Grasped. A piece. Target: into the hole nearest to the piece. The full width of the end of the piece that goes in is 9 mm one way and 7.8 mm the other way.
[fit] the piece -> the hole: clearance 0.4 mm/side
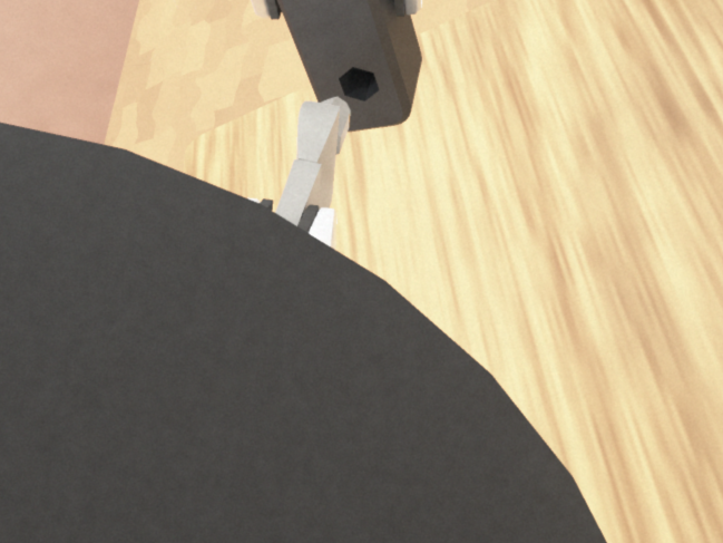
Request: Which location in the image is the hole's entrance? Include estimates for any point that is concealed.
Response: [358, 84]
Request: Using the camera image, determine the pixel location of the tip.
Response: [336, 105]
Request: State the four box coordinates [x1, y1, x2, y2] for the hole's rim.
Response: [339, 67, 378, 100]
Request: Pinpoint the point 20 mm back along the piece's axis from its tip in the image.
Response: [315, 161]
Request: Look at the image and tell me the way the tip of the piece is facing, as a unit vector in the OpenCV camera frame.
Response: [0.26, -0.72, 0.65]
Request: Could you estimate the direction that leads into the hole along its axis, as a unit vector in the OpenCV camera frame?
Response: [0.23, -0.76, 0.61]
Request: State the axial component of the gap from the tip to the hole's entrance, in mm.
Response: 8.3
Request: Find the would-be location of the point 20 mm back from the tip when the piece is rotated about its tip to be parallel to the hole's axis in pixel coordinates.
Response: [318, 165]
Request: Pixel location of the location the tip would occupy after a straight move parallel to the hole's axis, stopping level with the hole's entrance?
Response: [343, 83]
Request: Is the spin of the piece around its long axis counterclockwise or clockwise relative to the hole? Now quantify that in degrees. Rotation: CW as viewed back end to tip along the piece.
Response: 21 degrees clockwise
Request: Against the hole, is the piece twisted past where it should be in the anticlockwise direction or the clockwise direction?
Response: clockwise
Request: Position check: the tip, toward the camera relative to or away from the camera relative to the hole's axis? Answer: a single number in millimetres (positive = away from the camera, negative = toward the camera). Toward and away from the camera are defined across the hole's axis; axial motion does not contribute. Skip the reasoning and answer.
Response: 0.9
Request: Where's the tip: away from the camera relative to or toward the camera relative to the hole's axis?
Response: away
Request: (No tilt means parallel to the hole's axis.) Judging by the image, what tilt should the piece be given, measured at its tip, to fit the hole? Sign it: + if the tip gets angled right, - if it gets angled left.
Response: -2°
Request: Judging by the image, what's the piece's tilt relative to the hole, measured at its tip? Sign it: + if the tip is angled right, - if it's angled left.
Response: 2°
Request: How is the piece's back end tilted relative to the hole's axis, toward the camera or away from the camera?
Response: toward
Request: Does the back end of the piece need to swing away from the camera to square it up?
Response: Yes
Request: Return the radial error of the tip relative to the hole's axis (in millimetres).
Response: 3.6
